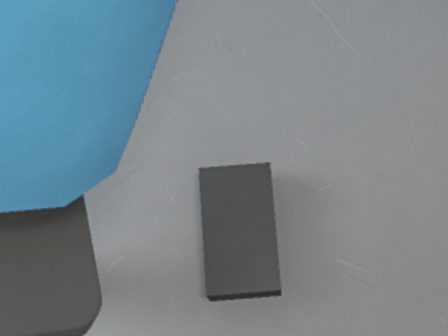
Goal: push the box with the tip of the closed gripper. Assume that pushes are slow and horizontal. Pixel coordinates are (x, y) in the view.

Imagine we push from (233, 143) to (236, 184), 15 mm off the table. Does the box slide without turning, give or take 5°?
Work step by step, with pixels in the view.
In the view, it goes mostly down.
The center of mass is at (240, 232).
The push's line passes through the center of mass.
Pushing down, through the center of mass, slides it with almost no turn.
Answer: Yes.
